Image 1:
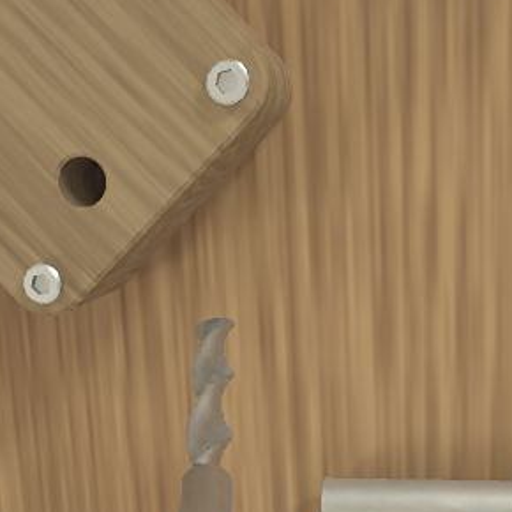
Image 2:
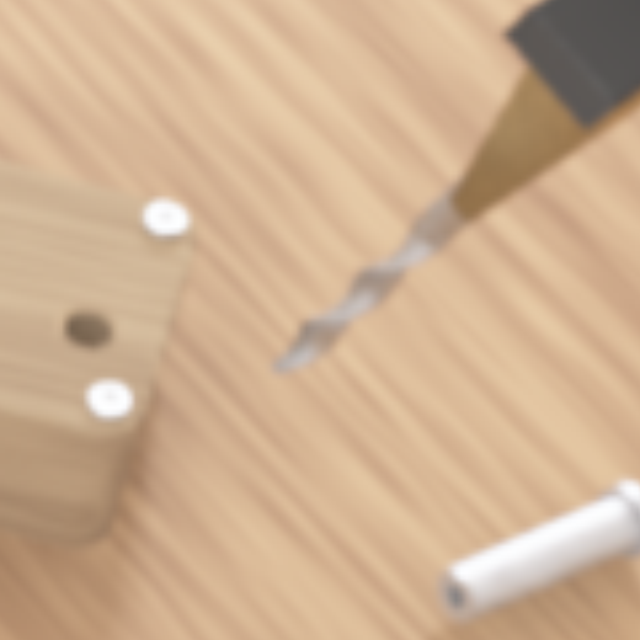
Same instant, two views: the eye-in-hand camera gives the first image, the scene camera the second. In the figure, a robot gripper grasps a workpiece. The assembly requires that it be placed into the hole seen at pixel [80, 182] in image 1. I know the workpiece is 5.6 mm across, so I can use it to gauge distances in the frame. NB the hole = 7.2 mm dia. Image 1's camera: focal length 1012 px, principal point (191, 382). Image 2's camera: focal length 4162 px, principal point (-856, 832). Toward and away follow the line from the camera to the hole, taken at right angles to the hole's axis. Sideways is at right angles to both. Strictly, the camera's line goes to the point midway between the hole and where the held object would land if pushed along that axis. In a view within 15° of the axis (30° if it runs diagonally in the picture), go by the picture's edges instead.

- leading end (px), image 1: (215, 326)
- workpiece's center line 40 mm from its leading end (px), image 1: (206, 503)
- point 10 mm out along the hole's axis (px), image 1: (55, 185)
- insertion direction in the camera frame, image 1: [0.24, -0.23, 0.95]
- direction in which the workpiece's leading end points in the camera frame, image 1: [0.05, -0.51, 0.86]
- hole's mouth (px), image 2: (88, 327)
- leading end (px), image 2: (285, 364)
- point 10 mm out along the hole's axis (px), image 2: (102, 278)
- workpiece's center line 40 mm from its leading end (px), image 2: (446, 216)
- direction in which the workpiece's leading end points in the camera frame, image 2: [-0.31, 0.40, 0.86]
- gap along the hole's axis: 2.6 mm
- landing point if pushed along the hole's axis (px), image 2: (280, 377)
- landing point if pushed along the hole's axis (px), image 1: (219, 323)
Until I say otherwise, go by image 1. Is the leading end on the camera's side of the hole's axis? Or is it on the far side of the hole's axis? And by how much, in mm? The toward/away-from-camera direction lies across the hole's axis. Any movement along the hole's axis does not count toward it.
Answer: camera's side, 11.8 mm
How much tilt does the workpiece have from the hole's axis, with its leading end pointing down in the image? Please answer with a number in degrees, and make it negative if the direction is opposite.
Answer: -20.2
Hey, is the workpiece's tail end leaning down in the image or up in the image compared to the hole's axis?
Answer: down
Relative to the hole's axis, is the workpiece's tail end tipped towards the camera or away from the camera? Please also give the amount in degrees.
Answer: towards, 3.5 degrees
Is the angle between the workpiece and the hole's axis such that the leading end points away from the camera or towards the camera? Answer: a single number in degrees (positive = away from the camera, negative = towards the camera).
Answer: 3.5
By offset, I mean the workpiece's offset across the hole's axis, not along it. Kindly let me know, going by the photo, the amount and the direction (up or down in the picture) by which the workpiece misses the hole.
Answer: Down, 25.4 mm
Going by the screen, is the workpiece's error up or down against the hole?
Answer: The error is down on the screen.
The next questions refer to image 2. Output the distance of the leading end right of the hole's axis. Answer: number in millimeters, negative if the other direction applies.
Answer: 28.0
